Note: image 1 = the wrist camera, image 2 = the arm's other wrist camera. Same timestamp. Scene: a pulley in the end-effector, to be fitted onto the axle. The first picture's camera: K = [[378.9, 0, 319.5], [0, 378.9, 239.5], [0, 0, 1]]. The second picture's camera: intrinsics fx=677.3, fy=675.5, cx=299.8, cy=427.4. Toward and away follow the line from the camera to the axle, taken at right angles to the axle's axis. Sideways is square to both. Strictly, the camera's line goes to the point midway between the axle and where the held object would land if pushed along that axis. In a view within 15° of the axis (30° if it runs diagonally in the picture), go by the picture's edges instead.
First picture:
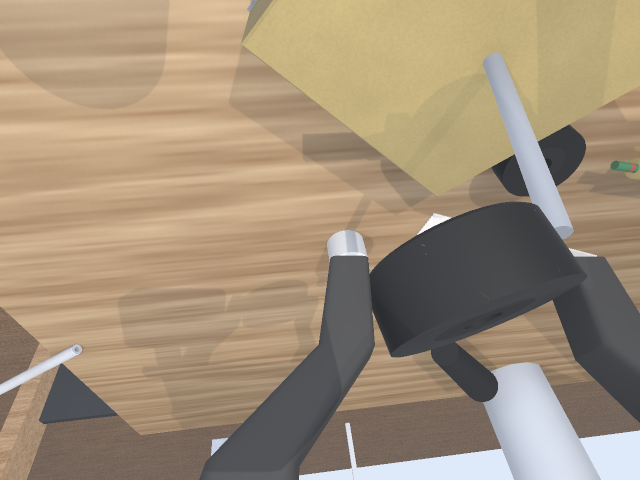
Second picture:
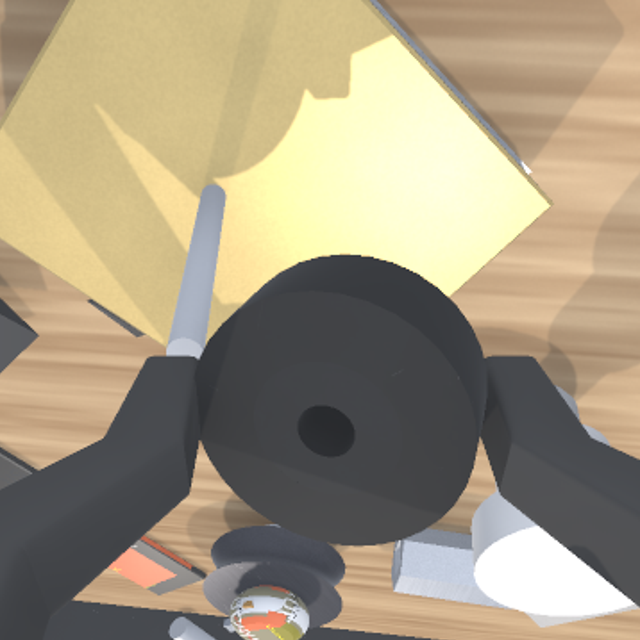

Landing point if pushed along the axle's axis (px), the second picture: [350, 354]
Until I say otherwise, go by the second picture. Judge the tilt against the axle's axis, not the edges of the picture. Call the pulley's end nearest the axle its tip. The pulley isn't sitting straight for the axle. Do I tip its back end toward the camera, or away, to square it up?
Away
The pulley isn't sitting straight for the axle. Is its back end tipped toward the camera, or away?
Toward
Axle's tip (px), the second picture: [184, 354]
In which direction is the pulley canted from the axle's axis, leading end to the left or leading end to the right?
Right
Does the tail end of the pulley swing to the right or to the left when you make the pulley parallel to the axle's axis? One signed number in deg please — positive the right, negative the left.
21
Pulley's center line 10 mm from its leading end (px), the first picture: [473, 302]
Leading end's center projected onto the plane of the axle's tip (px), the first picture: [442, 228]
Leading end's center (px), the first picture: [447, 254]
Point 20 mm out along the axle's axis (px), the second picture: [167, 448]
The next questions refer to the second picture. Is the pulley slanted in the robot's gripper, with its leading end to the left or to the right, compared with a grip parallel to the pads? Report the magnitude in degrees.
Right, 18°
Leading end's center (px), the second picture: [354, 379]
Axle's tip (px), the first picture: [558, 233]
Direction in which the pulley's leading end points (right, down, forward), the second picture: [0.32, -0.51, 0.80]
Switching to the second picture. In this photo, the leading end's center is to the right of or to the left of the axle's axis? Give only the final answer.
Right
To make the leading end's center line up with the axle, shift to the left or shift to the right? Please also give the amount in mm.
Left, 23.0 mm
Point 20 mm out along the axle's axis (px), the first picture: [595, 330]
